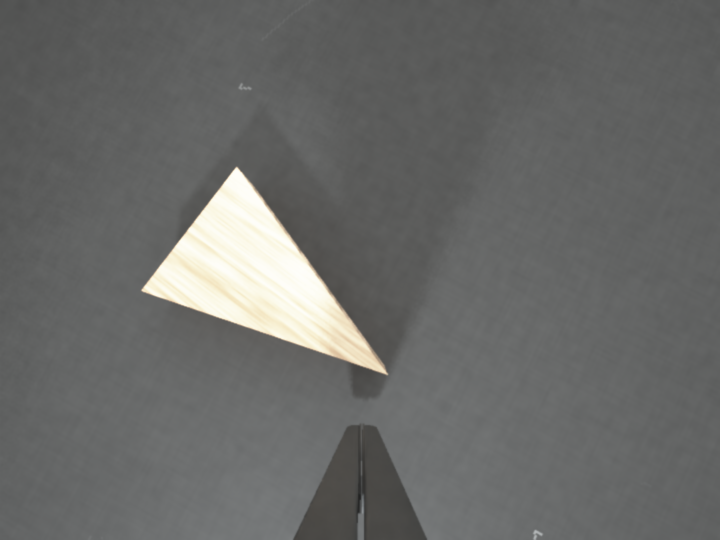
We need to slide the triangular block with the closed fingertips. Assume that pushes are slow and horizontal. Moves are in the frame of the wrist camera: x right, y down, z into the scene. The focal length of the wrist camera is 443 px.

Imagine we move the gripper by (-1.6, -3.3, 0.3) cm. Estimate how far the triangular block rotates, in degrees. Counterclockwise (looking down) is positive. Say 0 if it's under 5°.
11
